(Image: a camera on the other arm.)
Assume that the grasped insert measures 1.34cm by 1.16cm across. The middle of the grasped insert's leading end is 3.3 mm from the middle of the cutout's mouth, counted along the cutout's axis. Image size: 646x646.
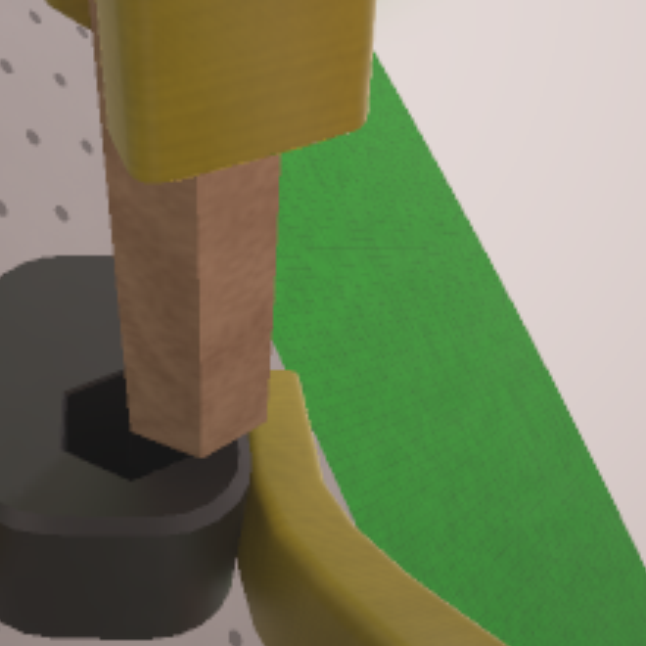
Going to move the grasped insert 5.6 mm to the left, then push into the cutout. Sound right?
No. Swing the grasped insert's rear end 4.1° to the right and 7.4° further from the camera, pivoting on its tip. Then make that move, and slide it straight in.
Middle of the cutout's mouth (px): (131, 421)
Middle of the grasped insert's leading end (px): (196, 396)
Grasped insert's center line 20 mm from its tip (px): (192, 238)
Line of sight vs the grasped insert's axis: 36.6°
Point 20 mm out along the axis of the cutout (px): (137, 249)
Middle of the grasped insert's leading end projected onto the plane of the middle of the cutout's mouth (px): (193, 421)
